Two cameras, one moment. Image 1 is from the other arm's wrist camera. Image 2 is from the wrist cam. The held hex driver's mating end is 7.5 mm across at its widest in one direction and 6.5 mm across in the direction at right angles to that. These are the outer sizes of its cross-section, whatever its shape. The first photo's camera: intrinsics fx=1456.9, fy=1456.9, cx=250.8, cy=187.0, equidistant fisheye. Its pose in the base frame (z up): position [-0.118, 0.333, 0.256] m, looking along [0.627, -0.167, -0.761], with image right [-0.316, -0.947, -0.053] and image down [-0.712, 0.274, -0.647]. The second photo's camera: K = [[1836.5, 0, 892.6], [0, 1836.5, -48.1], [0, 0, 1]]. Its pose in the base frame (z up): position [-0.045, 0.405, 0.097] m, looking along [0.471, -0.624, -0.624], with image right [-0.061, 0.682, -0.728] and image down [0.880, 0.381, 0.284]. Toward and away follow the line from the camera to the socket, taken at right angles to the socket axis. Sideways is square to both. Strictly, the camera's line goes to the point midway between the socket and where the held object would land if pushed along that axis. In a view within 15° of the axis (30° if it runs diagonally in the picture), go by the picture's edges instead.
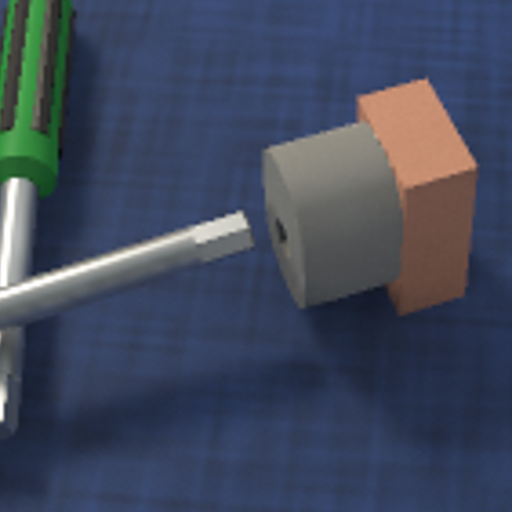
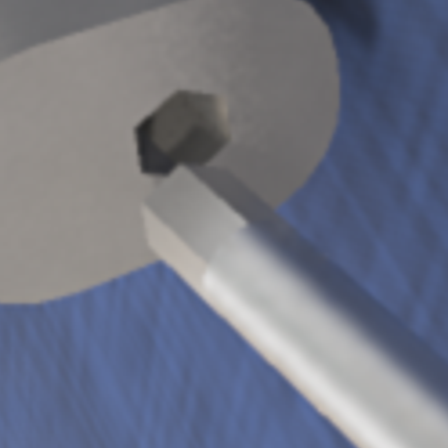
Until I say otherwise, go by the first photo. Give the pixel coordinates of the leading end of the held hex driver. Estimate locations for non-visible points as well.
(249, 229)
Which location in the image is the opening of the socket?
(283, 238)
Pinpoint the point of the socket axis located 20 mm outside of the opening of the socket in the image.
(175, 270)
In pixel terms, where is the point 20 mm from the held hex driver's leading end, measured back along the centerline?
(141, 264)
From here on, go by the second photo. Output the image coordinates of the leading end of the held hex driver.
(184, 203)
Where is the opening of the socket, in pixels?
(183, 134)
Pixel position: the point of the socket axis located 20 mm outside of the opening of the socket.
(311, 263)
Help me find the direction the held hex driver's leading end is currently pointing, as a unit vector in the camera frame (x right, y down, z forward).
[-0.72, -0.37, 0.59]
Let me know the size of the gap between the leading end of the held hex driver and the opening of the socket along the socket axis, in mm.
6 mm
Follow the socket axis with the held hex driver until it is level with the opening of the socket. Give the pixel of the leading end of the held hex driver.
(151, 168)
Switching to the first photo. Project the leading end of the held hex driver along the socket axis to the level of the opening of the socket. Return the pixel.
(279, 221)
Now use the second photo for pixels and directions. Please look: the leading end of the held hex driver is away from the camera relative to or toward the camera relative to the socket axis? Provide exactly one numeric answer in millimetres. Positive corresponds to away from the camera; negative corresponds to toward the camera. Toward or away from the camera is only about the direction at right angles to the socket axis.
0
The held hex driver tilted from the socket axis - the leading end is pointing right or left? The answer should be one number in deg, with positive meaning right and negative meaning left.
-2.7
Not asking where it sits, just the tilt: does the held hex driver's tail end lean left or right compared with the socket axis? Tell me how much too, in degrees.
Right, 2.7°
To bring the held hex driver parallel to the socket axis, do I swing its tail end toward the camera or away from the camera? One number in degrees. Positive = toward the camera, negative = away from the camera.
+1.6
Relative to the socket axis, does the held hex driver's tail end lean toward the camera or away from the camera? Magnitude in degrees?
Away, 1.6°
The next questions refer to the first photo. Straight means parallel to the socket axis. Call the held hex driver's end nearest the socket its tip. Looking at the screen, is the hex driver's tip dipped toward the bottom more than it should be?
No
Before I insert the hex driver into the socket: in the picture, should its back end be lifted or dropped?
Lifted
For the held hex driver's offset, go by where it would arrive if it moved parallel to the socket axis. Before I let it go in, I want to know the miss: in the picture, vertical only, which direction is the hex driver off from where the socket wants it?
Up
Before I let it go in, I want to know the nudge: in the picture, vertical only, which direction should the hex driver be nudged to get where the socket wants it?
Down
